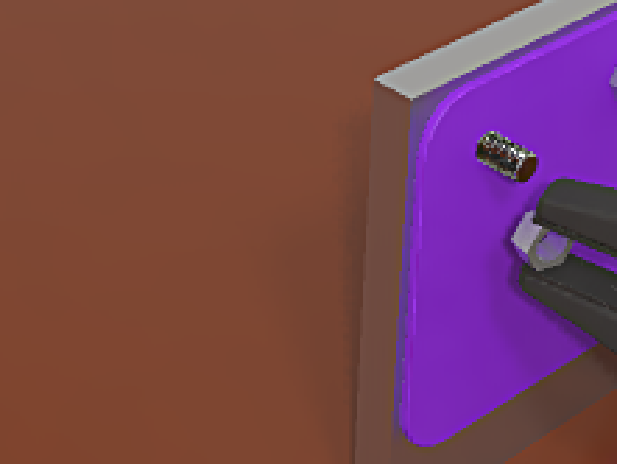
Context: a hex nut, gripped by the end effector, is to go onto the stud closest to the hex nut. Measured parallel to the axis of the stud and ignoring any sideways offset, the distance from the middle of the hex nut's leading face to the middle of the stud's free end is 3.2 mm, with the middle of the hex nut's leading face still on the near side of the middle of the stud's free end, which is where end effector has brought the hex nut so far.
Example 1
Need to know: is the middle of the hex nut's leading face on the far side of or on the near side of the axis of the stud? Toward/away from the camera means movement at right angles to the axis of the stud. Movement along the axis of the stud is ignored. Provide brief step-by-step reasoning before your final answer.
Leading end at [535, 230], stud at [527, 168]
Gap along the axis ≈ 3.2 mm
Pushed straight on, it lands at [522, 222]
Its miss has a component of 21.2 px to the far side
Scale that way ≈ 2.99 px/mm
Offset = 21.2 / 2.99 = 7.1 mm
Answer: Far side

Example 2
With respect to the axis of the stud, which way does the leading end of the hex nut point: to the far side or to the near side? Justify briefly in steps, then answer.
If it were straight, the hex nut would be seen about 59° from end-on
It's seen about 50° from end-on
Its rear end leans 59 - 50 = 9° to the near side, so its leading end points to the far side
Answer: Far side

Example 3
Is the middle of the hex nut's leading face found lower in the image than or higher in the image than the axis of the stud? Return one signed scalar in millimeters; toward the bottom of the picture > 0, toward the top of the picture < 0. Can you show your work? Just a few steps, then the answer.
Leading end at [535, 230], stud at [527, 168]
Gap along the axis ≈ 3.2 mm
Pushed straight on, it lands at [522, 222]
Its miss has a component of 50.4 px toward the bottom of the picture
Scale that way ≈ 5.65 px/mm
Offset = 50.4 / 5.65 = 8.9 mm
Answer: +8.9
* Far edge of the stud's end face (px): [535, 172]
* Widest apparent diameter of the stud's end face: 33 px
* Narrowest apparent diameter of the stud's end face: 17 px
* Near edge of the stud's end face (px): [520, 164]
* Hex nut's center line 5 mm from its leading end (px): [551, 244]
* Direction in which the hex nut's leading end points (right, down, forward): [-0.60, -0.46, 0.65]
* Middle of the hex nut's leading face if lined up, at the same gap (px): [541, 176]
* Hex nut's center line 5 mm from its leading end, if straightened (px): [556, 242]
